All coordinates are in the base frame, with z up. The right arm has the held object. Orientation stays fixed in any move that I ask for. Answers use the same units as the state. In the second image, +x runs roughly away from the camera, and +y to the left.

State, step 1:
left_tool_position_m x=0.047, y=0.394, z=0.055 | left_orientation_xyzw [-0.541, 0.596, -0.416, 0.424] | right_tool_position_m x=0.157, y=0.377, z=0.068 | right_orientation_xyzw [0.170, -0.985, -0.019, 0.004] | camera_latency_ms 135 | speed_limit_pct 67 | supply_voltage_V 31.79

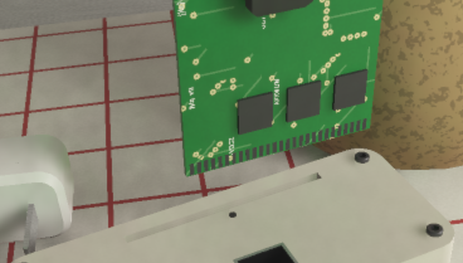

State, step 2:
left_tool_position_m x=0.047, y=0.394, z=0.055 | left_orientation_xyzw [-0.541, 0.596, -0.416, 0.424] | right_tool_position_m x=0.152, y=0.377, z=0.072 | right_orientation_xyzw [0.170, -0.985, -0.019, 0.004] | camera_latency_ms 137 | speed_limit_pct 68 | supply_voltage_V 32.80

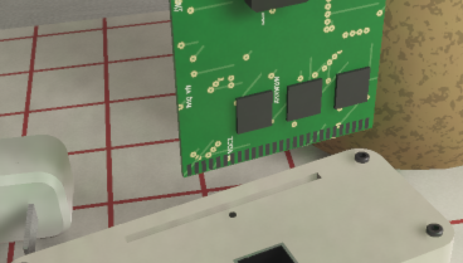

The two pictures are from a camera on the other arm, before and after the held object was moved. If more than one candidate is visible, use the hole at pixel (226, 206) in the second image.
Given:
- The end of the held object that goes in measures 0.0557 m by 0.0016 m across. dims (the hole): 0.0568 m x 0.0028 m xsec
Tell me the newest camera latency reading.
137 ms
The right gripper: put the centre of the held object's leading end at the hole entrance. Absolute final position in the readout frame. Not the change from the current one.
x=0.144, y=0.393, z=0.061
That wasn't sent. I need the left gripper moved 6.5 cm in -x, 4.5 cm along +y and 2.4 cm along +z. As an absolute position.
x=-0.018, y=0.439, z=0.079
